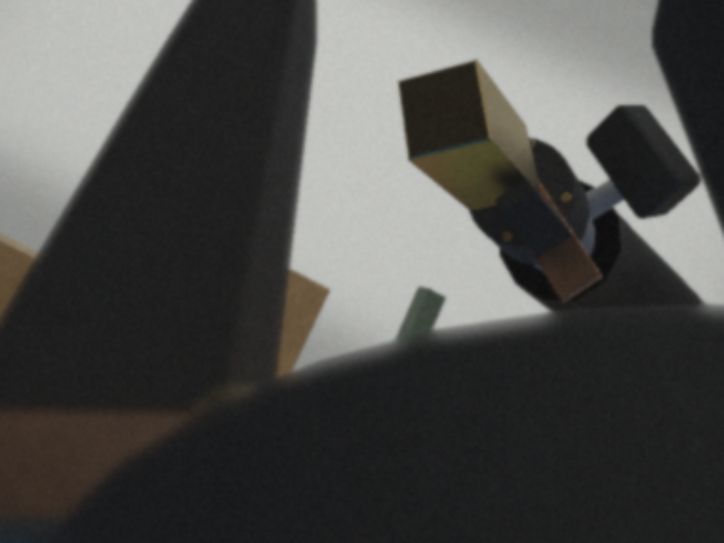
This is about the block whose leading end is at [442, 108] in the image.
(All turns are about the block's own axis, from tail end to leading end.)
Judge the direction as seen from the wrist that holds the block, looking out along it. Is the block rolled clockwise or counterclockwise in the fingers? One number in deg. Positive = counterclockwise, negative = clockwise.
21

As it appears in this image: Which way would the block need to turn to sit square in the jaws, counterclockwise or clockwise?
counterclockwise

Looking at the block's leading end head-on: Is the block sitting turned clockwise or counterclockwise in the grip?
clockwise
